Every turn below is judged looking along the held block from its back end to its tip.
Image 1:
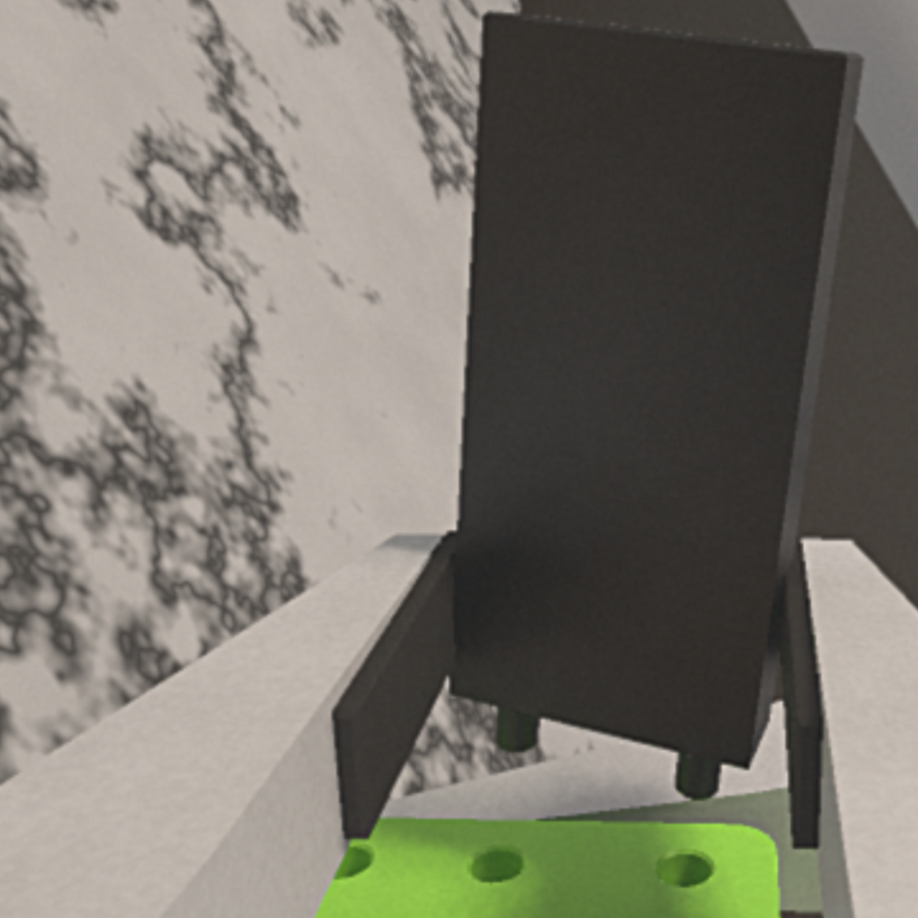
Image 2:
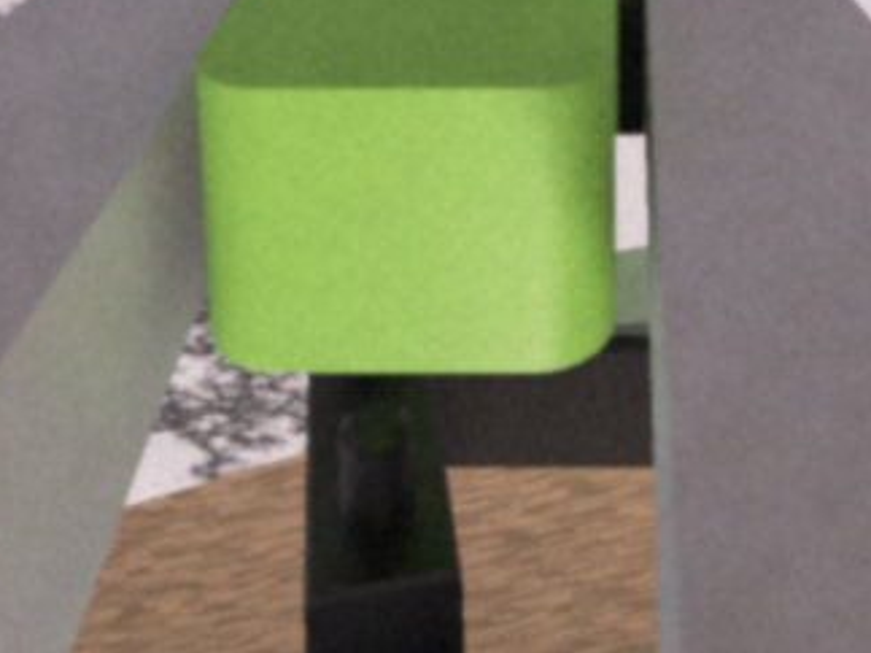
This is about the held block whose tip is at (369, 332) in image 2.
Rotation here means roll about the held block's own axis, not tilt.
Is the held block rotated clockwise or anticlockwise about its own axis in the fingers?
Clockwise
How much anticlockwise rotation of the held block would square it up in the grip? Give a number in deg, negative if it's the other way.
13
